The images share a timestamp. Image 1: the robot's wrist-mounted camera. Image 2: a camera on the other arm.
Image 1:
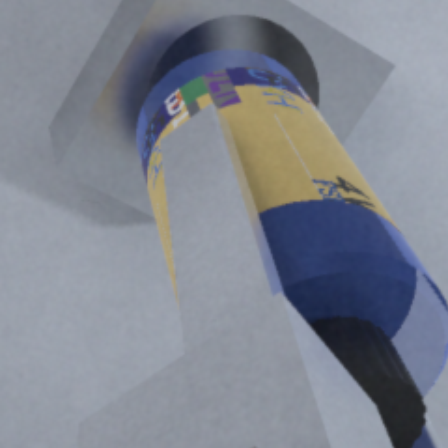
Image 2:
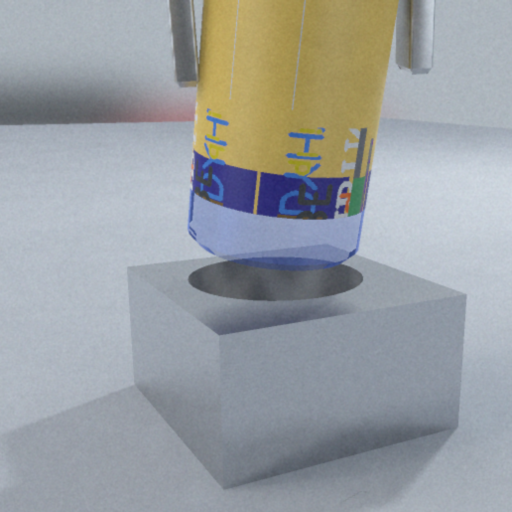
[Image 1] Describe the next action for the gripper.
Swing the held workpiece's tail end 8.9° up in the image, pivoting on its leading end. Move the held workpiece 5.1 mm right and 2.6 mm up in the image. Then guide it straight in.
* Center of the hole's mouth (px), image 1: (233, 103)
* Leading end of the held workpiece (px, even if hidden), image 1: (221, 126)
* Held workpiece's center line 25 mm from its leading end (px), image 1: (246, 182)
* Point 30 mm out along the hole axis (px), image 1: (270, 145)
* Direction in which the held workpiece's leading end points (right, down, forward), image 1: [-0.11, -0.48, 0.87]
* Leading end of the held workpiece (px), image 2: (272, 243)
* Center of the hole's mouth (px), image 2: (275, 276)
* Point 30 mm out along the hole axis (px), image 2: (274, 150)
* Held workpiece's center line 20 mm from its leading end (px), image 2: (282, 157)
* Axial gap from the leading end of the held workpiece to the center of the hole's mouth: 9.3 mm
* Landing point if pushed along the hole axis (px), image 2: (273, 282)
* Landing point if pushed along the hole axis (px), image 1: (211, 114)
